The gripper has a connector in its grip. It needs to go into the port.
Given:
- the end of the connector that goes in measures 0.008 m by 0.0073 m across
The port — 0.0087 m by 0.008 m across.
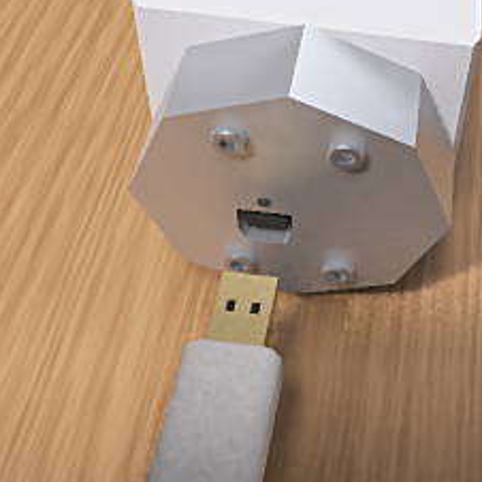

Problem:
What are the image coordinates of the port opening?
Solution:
(265, 227)
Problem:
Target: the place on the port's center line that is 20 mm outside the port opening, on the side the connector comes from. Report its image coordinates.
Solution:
(239, 342)
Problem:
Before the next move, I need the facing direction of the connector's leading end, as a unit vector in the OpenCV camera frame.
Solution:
[0.09, -0.70, 0.70]
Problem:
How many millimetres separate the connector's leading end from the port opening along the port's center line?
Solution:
10.4 mm
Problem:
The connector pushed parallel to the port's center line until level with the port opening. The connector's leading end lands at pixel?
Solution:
(265, 230)
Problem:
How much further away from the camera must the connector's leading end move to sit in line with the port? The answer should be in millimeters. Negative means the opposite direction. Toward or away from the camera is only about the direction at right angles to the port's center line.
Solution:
-0.8
